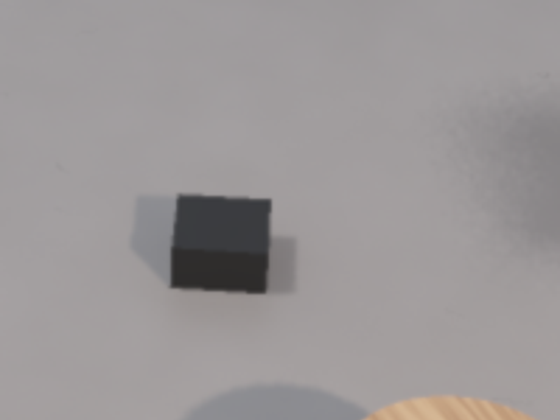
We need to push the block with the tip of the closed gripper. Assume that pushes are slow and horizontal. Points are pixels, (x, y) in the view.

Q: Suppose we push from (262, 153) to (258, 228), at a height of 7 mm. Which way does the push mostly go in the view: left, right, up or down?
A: down

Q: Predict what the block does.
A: It slides, and turns clockwise by about 35° (seen from above).
